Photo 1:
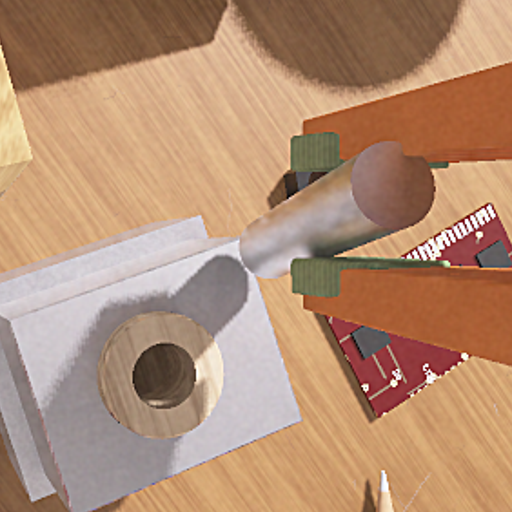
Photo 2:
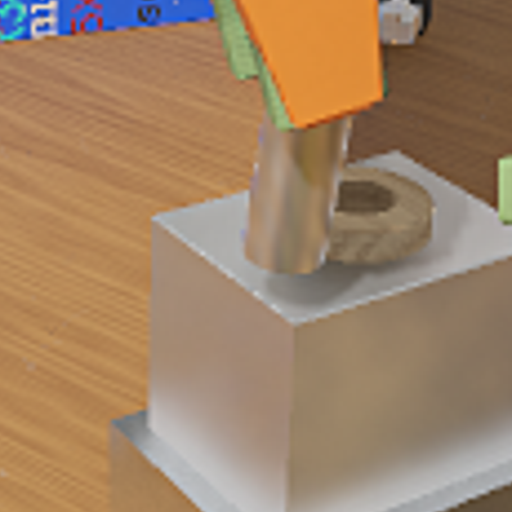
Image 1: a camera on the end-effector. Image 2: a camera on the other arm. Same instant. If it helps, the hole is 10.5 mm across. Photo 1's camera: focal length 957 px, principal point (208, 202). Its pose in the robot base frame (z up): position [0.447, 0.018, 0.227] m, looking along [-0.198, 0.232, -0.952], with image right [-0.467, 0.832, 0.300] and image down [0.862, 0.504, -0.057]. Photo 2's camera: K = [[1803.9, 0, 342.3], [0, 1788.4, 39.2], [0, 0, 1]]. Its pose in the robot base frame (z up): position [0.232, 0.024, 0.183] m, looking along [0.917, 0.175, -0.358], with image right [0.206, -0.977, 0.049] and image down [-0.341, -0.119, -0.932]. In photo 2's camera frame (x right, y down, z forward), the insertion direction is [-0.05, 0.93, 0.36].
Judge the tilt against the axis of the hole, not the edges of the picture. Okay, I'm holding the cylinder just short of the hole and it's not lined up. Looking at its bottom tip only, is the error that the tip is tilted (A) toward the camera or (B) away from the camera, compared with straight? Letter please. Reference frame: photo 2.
B

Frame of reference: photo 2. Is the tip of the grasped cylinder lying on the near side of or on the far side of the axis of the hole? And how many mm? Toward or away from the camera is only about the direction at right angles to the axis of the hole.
Near side, 24 mm

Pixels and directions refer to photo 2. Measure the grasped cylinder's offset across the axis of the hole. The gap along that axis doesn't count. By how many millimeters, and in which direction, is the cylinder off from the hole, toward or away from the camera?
24 mm toward the camera

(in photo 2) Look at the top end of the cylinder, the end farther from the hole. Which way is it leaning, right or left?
Right

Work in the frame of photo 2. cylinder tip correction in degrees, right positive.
7
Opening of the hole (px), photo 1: (164, 375)
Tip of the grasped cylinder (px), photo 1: (269, 247)
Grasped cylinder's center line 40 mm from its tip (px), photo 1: (361, 201)
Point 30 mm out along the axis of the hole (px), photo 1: (224, 402)
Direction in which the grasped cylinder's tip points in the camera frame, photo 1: [-0.22, 0.19, 0.96]
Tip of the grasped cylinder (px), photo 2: (283, 250)
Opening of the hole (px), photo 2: (357, 197)
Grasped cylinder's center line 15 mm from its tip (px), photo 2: (302, 142)
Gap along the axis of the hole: 4 mm
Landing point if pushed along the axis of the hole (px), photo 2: (281, 282)
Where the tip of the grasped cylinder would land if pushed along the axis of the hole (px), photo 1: (259, 248)
